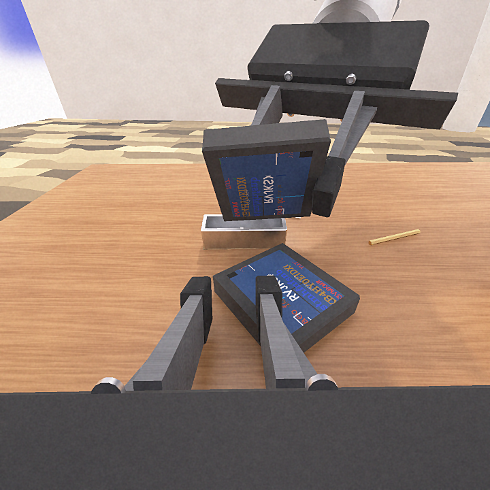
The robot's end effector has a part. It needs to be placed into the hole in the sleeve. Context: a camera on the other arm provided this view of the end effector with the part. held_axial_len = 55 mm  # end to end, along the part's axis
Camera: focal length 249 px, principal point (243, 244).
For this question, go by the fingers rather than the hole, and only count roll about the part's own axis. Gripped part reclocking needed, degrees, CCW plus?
-25°

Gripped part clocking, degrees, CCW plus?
+25°

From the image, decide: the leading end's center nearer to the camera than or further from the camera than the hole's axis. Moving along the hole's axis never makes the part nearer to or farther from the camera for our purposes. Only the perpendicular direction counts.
Nearer

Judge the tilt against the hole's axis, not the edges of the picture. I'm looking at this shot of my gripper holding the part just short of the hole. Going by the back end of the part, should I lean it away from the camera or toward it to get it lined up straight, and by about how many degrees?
Away from the camera, 21°

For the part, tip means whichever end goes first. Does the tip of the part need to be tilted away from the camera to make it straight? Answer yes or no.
no

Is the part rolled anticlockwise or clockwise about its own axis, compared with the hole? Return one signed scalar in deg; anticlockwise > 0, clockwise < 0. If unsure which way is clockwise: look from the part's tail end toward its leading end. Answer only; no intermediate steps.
-1

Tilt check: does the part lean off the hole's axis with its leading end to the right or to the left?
Right

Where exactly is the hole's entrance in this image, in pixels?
(243, 221)

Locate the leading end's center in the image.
(266, 211)

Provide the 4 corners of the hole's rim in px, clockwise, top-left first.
(206, 216), (280, 215), (283, 227), (204, 228)

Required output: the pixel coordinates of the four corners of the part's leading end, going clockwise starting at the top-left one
(226, 206), (305, 201), (307, 216), (226, 220)

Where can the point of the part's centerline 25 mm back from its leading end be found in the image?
(265, 183)

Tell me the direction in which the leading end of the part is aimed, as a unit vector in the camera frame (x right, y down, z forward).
[0.09, 0.43, 0.90]

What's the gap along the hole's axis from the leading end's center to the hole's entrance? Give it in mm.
15.1 mm

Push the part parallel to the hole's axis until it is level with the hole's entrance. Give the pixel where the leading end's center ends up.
(264, 231)

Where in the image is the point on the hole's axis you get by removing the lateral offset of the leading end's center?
(243, 202)

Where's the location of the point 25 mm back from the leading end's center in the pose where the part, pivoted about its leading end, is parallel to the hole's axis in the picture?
(268, 171)

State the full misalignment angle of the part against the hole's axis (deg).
22°
